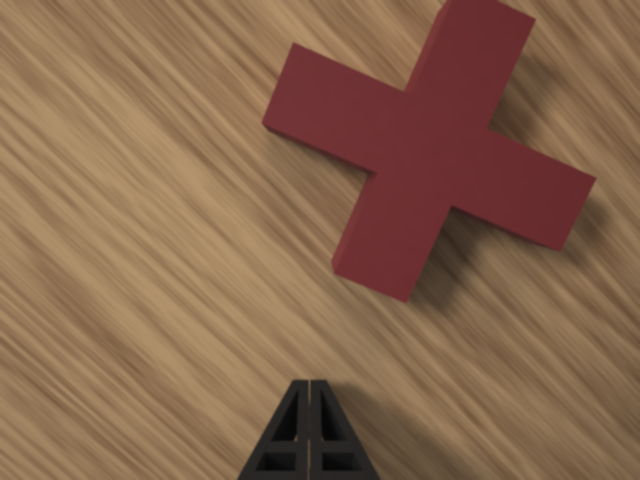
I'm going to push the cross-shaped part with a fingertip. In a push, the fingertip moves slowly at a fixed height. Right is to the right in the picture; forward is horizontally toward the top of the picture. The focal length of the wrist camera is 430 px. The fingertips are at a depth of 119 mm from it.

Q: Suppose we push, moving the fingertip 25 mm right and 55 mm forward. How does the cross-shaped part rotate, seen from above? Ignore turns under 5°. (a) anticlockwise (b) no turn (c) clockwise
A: b
